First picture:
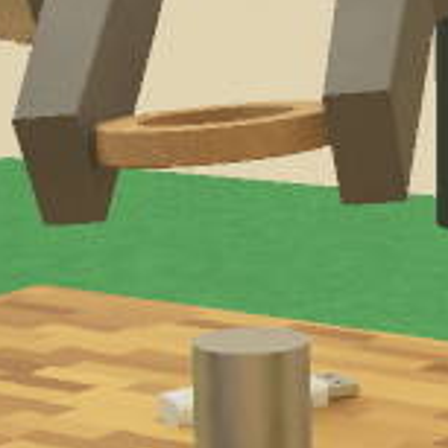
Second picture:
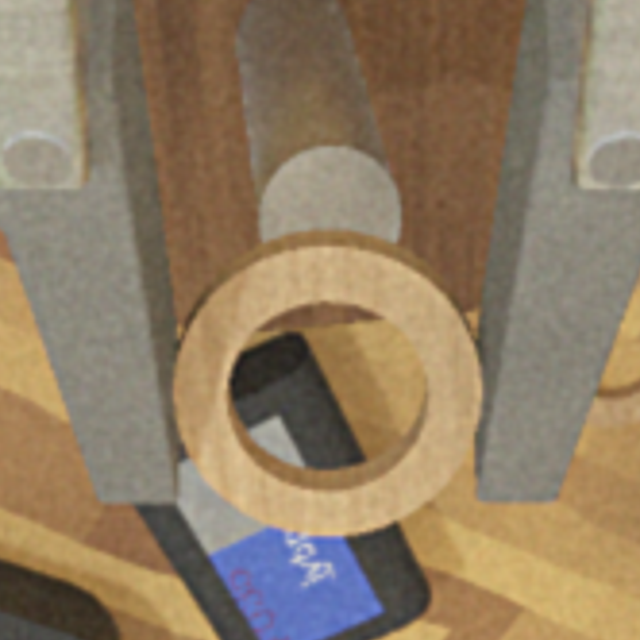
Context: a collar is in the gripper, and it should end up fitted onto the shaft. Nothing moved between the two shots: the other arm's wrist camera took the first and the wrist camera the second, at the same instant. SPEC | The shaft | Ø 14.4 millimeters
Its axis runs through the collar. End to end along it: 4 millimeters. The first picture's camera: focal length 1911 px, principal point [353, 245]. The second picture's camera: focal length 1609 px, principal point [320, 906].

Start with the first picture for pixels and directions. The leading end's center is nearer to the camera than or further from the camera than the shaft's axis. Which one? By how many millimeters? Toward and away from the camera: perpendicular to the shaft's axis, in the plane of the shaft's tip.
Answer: 4.8 mm nearer

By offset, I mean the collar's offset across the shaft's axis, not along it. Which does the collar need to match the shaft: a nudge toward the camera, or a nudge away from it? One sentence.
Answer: It needs a nudge away from the camera.

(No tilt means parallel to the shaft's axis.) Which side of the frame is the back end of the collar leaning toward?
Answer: Left

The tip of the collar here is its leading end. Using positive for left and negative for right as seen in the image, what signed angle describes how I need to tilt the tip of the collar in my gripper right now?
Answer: 4°

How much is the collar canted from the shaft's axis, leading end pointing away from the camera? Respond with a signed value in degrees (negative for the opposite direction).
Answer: -1

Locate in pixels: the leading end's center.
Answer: [219, 150]

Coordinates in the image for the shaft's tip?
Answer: [250, 340]

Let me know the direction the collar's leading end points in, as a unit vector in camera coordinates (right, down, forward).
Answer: [0.09, 0.98, 0.17]

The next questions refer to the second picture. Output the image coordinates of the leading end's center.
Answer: [327, 380]

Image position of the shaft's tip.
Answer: [330, 220]

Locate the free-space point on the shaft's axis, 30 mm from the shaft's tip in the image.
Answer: [358, 353]

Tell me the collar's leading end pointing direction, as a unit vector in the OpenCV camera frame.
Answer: [0.00, -0.69, 0.72]

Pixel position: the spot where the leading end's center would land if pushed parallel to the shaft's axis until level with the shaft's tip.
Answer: [308, 272]

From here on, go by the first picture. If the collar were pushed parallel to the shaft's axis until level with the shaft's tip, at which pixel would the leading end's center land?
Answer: [224, 350]

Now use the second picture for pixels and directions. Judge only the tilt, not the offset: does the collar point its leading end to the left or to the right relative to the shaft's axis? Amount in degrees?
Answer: 4° right
